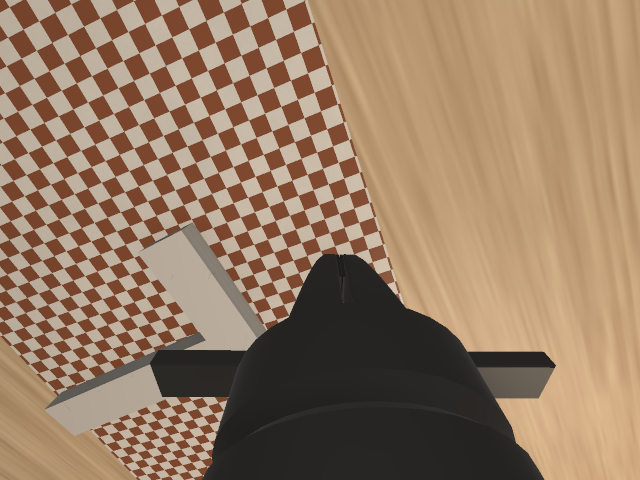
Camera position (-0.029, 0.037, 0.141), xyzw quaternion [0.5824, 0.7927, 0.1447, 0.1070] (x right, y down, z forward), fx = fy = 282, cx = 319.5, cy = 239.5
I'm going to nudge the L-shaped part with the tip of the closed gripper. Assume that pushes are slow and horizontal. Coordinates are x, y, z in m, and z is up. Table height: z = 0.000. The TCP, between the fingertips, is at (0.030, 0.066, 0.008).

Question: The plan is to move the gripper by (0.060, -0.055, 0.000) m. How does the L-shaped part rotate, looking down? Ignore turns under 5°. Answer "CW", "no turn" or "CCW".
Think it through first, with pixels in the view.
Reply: The push goes from (338, 266) to (215, 329).
In the view, it goes mostly left.
The center of mass is at (168, 352).
The push's line passes through the center of mass.
Pushing left, through the center of mass, slides it with almost no turn.
Answer: no turn

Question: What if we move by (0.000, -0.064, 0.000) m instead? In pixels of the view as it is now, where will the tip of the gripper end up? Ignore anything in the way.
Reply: (218, 231)

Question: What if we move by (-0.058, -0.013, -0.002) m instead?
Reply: (352, 146)
